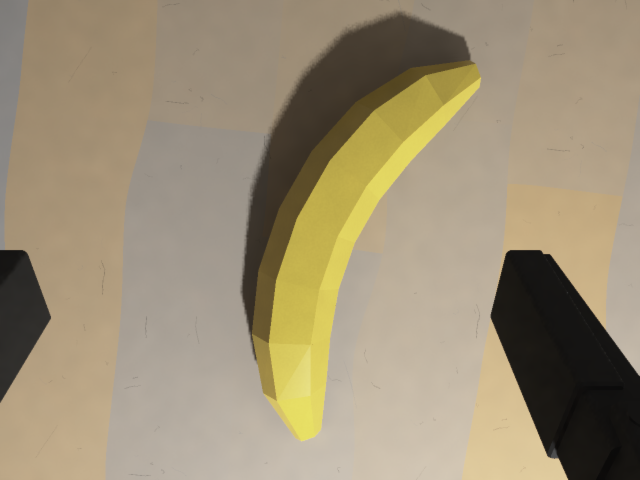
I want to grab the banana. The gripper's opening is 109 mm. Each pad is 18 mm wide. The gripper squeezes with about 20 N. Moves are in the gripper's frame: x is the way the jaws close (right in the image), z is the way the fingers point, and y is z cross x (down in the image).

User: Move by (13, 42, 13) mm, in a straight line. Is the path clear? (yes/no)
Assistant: yes

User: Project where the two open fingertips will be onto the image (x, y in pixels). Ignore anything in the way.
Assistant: (141, 366) and (498, 365)

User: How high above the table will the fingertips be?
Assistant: 64 mm

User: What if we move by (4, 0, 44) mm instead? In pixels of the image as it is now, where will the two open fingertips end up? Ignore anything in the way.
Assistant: (113, 194) and (467, 195)

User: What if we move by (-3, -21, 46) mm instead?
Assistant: (77, 127) and (454, 128)

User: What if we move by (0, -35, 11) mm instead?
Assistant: (16, 129) and (513, 131)

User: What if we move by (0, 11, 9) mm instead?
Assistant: (66, 296) and (479, 296)

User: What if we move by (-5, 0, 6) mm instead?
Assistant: (31, 271) and (472, 271)

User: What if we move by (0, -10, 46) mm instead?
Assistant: (96, 161) and (459, 162)

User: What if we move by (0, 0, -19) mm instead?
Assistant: (0, 344) and (523, 343)

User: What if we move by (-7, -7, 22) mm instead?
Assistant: (41, 212) and (453, 212)
